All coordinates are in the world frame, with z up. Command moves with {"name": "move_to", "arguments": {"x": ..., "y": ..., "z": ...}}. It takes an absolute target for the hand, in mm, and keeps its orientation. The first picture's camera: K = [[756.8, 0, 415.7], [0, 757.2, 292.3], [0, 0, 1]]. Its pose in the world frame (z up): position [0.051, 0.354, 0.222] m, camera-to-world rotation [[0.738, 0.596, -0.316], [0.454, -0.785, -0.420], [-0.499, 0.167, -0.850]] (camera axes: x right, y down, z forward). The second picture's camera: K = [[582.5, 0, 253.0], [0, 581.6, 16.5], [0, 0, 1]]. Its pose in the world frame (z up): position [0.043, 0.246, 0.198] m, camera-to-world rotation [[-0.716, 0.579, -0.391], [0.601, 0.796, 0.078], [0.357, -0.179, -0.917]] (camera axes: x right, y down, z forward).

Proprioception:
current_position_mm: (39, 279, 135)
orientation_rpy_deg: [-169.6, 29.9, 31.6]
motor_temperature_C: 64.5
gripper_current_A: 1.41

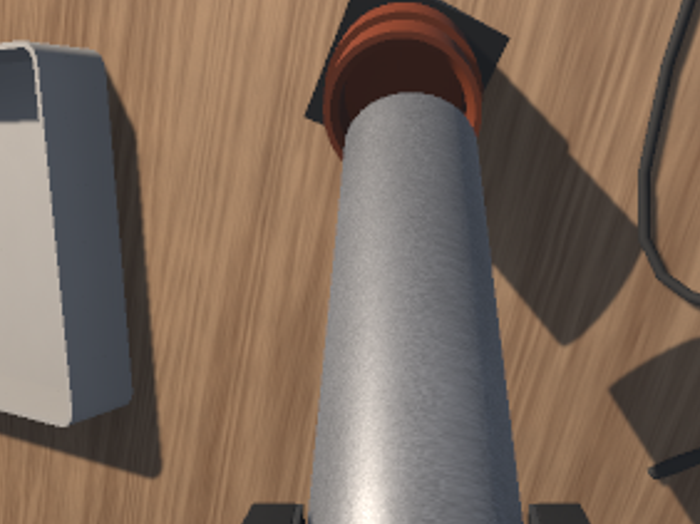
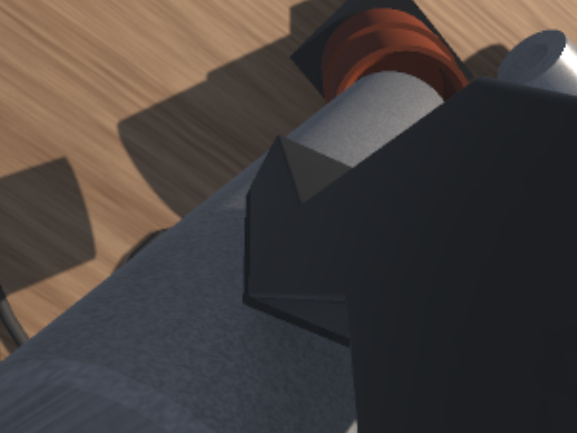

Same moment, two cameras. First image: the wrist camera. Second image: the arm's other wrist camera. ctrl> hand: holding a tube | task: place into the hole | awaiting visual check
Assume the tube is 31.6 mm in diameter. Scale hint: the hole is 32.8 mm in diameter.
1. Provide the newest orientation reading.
[-169.6, 29.9, 31.6]

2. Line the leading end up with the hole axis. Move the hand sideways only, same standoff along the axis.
{"name": "move_to", "arguments": {"x": 35, "y": 283, "z": 137}}

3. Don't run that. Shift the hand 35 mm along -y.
{"name": "move_to", "arguments": {"x": 39, "y": 244, "z": 135}}
